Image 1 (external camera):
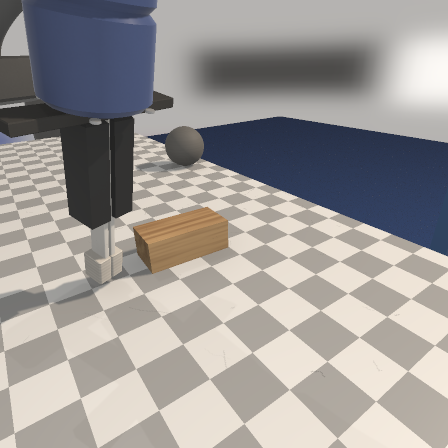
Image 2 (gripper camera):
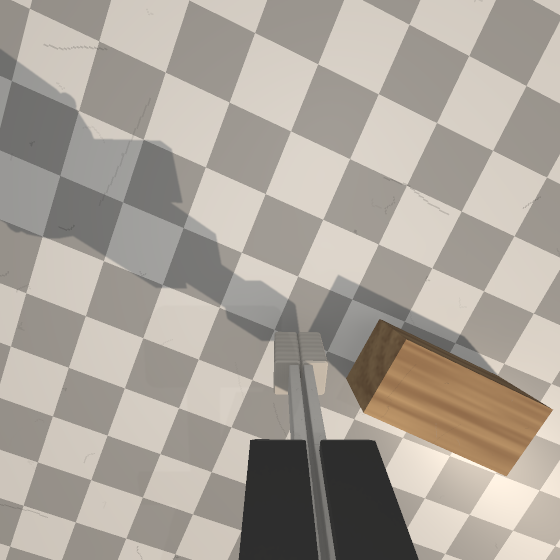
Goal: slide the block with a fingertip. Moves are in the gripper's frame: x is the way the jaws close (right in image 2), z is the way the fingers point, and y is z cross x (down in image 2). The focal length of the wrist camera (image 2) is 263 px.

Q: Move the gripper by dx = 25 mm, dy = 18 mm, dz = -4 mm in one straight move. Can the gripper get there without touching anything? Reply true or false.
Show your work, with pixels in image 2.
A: Path of the gripper's tip: (296, 347) to (350, 387)
Height above the table: 10 mm to 10 mm
After 21 mm, a finger hits the block at (354, 392).
Answer: false
